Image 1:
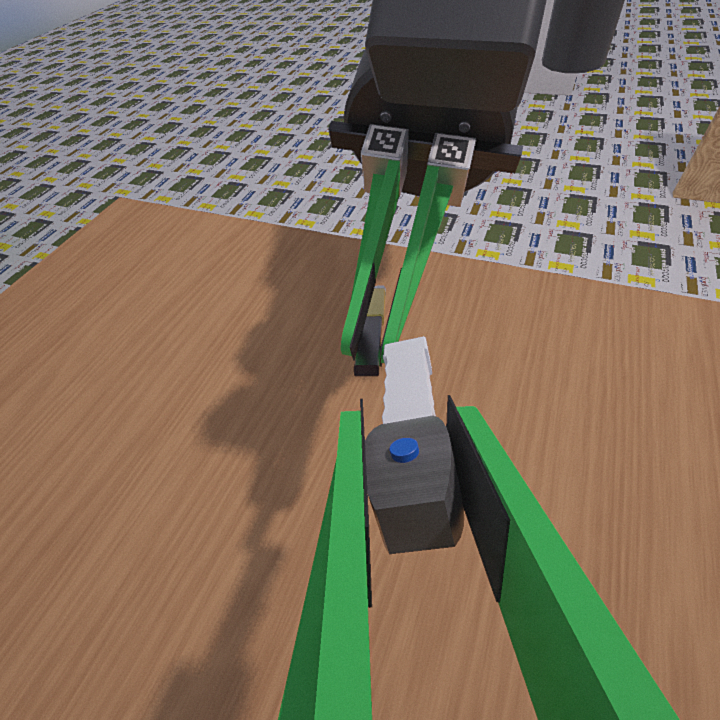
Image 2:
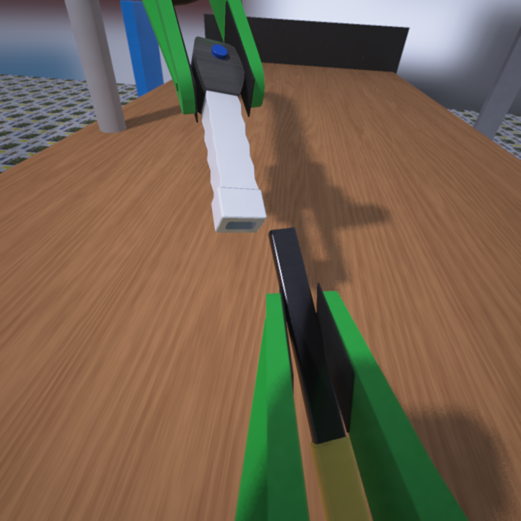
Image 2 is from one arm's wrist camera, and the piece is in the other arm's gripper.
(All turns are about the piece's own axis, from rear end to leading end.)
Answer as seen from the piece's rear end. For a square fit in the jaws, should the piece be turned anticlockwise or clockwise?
clockwise
